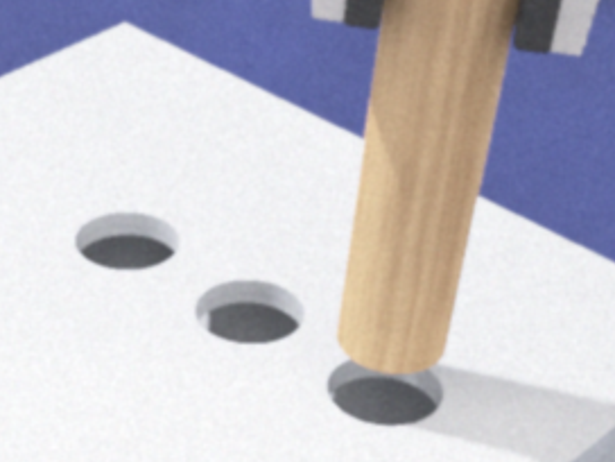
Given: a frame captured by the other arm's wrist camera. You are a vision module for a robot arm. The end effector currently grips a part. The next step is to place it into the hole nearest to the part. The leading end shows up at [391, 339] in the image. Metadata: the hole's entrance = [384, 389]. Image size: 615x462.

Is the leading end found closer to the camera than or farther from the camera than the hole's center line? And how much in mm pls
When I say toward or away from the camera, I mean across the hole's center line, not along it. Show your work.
Leading end at [391, 339], hole at [384, 389]
Gap along the axis ≈ 9.8 mm
Pushed straight in, it lands at [385, 384]
Its miss has a component of 4.4 px farther from the camera
Scale that way ≈ 3.47 px/mm
Offset = 4.4 / 3.47 = 1.3 mm
So: farther, 1.3 mm

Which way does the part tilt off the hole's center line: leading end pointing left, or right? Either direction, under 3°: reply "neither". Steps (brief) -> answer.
Leading end at [391, 339]
50 mm back along its center line: [439, 65]
If it were straight, that would be at [426, 63]
The difference has a component of 13.1 px right
At about 6.69 px/mm, that's 13.1 / 6.69 = 2.0 mm
Its top leans asin(2.0 / 50) = 2° that way, so its leading end points left
So: neither
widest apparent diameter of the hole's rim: 117 px
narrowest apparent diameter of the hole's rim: 72 px
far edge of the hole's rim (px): [389, 354]
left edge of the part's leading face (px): [336, 331]
